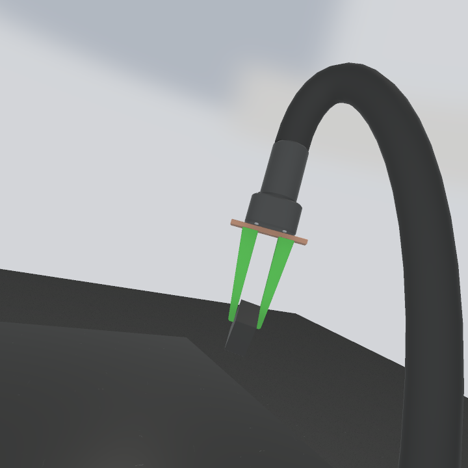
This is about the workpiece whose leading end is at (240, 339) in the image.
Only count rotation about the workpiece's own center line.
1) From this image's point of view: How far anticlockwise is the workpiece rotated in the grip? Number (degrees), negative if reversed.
-5
